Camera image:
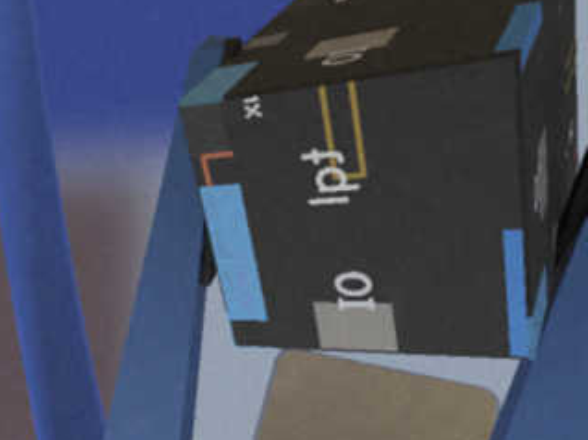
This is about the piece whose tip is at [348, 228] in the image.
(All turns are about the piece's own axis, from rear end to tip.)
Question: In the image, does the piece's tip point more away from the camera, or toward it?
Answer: Toward
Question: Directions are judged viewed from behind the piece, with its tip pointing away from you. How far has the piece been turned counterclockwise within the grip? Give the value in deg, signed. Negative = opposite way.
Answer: -17
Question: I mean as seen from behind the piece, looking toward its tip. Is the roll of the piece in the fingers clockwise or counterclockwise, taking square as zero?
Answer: Clockwise
